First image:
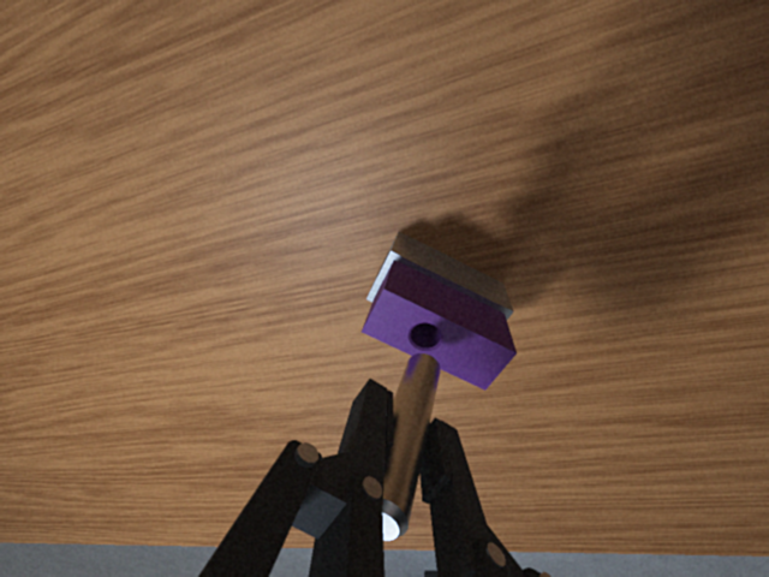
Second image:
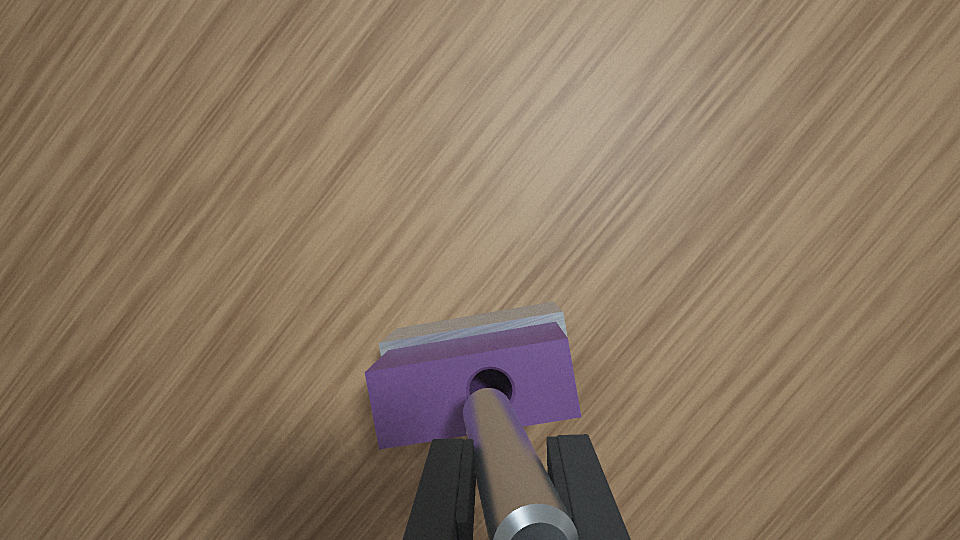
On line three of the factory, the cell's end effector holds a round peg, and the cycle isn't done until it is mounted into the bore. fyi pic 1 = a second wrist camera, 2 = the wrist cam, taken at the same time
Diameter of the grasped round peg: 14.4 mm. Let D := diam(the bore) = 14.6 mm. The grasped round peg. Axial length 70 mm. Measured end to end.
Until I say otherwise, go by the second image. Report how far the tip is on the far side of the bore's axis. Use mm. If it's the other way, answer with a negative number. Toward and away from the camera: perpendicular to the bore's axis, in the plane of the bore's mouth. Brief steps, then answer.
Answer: The second image: tip at (486, 409), bore at (490, 391)
The first image: tip at (424, 365), bore at (425, 337)
Let g be the gap along the axis, d the offset away from the second image's camera, and s the offset to the right in the second image
s ≈ -0.8 mm
In the second image it looks 5.4 mm out along the axis: 0.28 g + 0.96 d + 0.01 s = 5.4
In the first image it looks 12.0 mm out along the axis: 0.57 g - 0.64 d - 0.51 s = 12.0
Solving: g = 20.1 mm, d = -0.2 mm
Answer: -0.2
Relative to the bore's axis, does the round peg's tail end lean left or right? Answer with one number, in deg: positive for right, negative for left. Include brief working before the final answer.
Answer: Tip at (486, 409)
50 mm back along its center line: (516, 493)
If it were straight, that would be at (479, 493)
The difference has a component of 36.9 px right
At about 5.09 px/mm, that's 36.9 / 5.09 = 7.2 mm
Its tail end leans asin(7.2 / 50) = 8° that way, so its tip points left
Answer: 8
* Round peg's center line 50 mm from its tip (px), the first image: (396, 460)
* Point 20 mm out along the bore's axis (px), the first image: (423, 363)
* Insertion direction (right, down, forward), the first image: [0.15, -0.45, 0.88]
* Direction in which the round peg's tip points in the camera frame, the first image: [0.27, -0.36, 0.89]
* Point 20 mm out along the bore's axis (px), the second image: (489, 411)
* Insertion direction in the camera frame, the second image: [0.04, -0.05, 1.00]
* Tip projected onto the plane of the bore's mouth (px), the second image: (488, 390)
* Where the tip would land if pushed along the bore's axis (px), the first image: (426, 338)
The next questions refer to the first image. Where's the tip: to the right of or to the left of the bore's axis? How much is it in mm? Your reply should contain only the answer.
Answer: Right, 0.5 mm
